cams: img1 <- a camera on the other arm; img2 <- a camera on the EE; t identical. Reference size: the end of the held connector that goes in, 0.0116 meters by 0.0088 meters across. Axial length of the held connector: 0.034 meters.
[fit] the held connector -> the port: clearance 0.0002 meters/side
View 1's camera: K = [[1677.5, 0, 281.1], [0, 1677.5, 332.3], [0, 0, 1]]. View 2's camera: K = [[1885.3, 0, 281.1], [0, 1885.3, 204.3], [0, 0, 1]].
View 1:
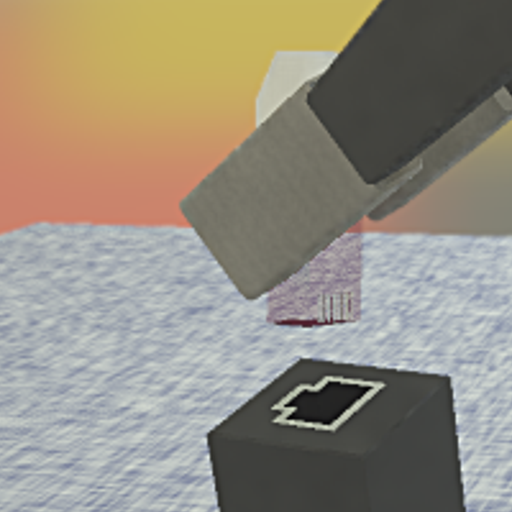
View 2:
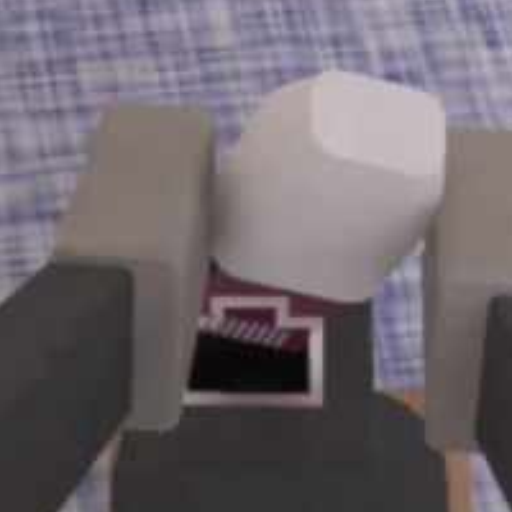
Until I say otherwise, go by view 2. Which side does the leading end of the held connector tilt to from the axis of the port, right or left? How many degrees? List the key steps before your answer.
Leading end at (240, 308)
30 mm back along its center line: (358, 149)
If it were straight, that would be at (234, 148)
The difference has a component of 124.5 px right
At about 12.76 px/mm, that's 124.5 / 12.76 = 9.8 mm
Its rear end leans asin(9.8 / 30) = 19° that way, so its leading end points left
Final answer: 19° left

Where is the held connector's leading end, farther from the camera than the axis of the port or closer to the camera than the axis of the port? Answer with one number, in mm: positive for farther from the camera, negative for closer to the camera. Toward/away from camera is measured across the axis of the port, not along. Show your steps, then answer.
View 2: leading end at (240, 308), port at (249, 360)
View 1: leading end at (314, 322), port at (329, 402)
Let g be the gap along the axis, d the offset away from view 2's camera, and s the offset to the right in view 2
s ≈ -0.7 mm
In view 2 it looks 4.8 mm out along the axis: 0.39 g + 0.92 d = 4.8
In view 1 it looks 10.5 mm out along the axis: 0.9 g + 0.22 d + 0.37 s = 10.5
Solving: g = 11.9 mm, d = 0.2 mm
Final answer: 0.2

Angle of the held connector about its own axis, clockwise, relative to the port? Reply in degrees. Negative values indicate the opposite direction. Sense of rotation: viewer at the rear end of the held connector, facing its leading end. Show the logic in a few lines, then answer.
Across its leading end, its midline runs from (180, 294) to (299, 321)
Matched to the port, that would run from (179, 299) to (299, 316)
So it's rolled about 4° clockwise
Final answer: 4
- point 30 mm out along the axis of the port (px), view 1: (299, 187)
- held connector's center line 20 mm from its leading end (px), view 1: (317, 167)
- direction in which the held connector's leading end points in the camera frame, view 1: [-0.02, 0.99, 0.10]
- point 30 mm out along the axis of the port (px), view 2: (245, 220)
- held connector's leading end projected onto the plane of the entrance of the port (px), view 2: (242, 358)
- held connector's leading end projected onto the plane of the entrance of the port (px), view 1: (325, 404)

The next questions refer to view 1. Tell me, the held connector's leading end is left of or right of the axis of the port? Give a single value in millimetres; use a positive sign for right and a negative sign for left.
-0.6
